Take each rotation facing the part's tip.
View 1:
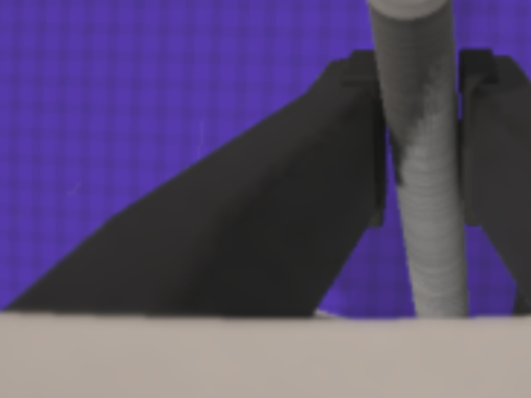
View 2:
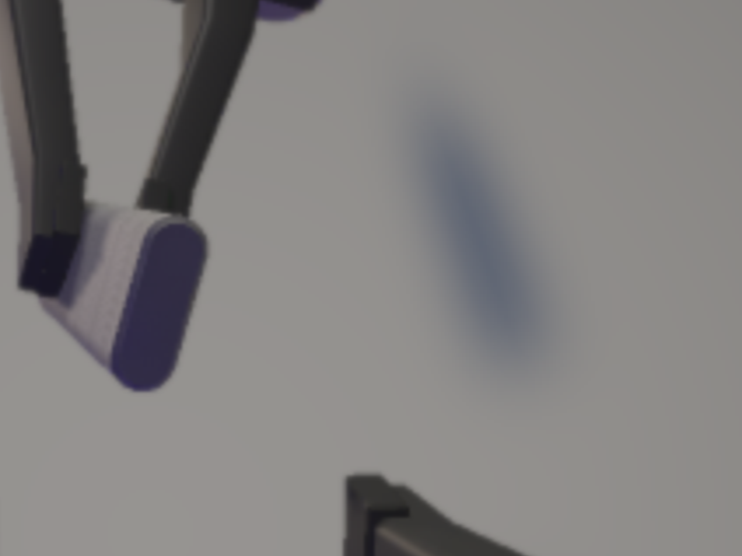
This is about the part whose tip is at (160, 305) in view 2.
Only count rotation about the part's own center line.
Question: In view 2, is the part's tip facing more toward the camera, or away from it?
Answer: toward
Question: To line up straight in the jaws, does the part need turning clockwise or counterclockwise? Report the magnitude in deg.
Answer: 4° counterclockwise
